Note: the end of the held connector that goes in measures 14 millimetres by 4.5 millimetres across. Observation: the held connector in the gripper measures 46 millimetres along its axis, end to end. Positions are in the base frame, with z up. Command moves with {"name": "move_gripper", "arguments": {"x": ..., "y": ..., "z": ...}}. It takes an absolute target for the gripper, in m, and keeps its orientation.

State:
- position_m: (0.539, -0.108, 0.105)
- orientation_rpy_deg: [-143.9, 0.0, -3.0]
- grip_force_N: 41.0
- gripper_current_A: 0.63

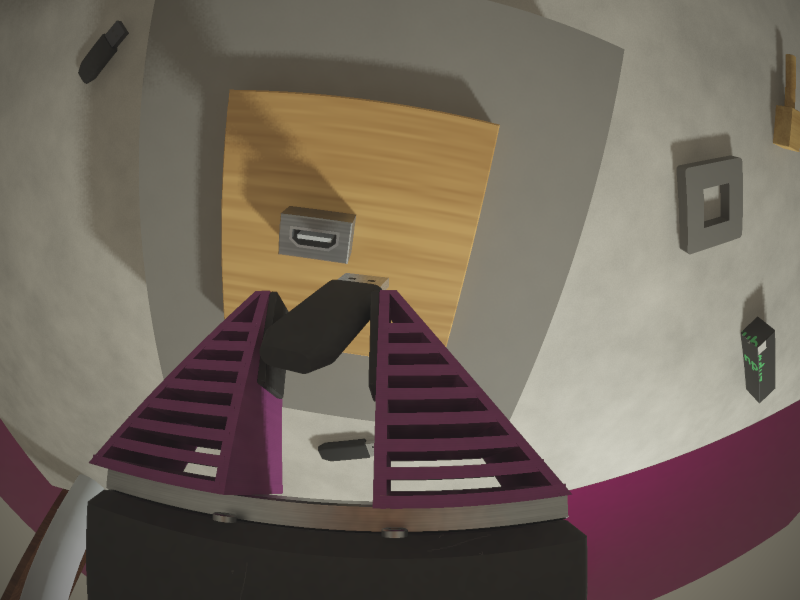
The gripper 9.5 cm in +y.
{"name": "move_gripper", "arguments": {"x": 0.539, "y": -0.013, "z": 0.105}}
